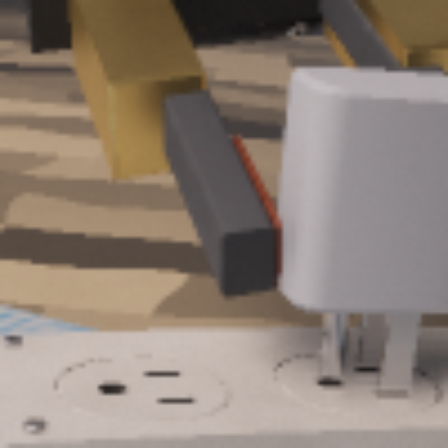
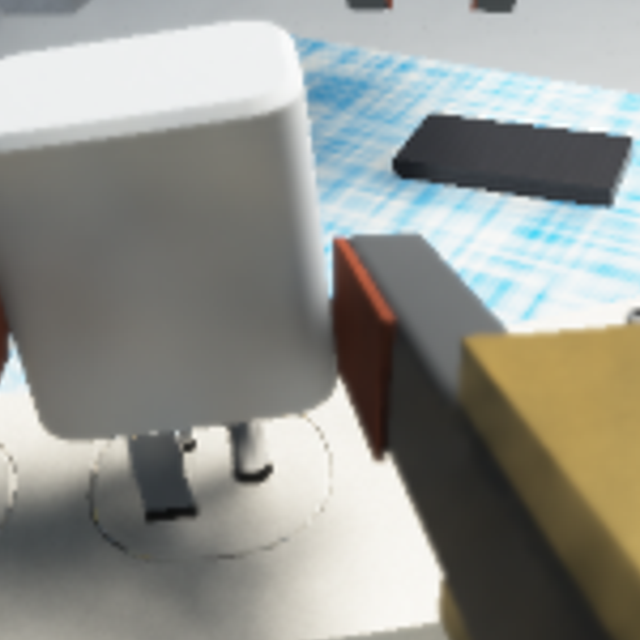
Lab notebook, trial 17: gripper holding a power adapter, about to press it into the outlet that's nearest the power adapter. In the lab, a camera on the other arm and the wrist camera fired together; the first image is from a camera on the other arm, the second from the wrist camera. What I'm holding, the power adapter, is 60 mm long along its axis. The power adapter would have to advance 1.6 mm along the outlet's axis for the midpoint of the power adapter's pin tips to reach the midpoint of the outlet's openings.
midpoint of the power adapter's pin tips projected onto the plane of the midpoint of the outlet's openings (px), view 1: (357, 382)

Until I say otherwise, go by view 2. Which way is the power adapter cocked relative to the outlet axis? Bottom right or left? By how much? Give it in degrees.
right, 0.3°
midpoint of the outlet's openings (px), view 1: (357, 382)

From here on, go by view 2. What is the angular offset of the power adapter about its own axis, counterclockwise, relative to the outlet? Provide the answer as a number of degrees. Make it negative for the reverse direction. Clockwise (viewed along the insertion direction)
0.0
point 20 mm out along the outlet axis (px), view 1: (369, 287)

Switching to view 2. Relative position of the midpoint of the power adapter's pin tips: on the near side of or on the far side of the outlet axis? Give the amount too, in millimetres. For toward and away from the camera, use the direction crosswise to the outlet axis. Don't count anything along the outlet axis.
0 mm
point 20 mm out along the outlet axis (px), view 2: (186, 367)
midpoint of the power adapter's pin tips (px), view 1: (358, 375)
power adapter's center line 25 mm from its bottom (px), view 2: (177, 327)
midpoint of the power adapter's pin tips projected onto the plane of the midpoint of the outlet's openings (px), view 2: (209, 475)
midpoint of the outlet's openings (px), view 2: (209, 475)
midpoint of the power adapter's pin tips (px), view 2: (207, 468)

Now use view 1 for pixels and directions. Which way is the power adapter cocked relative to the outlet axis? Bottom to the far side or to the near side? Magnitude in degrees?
near side, 0.1°
